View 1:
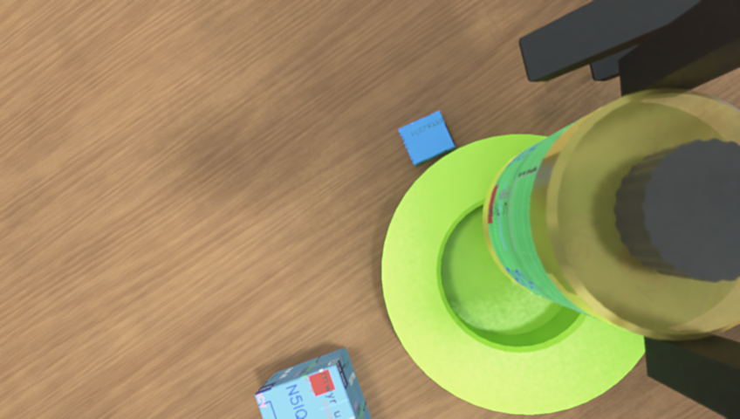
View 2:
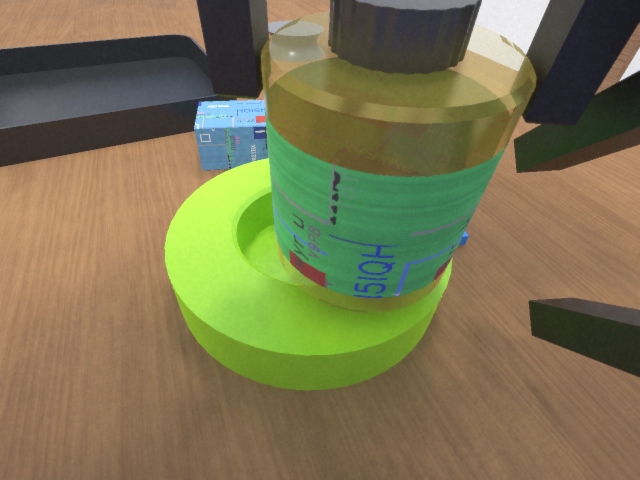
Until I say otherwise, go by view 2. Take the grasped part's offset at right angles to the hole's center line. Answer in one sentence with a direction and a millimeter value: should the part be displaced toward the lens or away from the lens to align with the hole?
It should be displaced 17 mm away from the lens.
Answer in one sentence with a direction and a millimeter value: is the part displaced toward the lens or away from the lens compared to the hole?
It is displaced 17 mm toward the lens.
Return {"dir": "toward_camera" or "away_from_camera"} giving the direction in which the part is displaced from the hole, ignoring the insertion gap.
{"dir": "toward_camera"}
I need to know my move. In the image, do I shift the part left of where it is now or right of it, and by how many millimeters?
Left of it, 21 mm
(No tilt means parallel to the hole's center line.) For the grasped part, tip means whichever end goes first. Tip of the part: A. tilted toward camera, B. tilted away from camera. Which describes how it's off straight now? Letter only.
B
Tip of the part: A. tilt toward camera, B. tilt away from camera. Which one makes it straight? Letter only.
A
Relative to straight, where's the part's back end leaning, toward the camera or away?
It's leaning toward the camera.
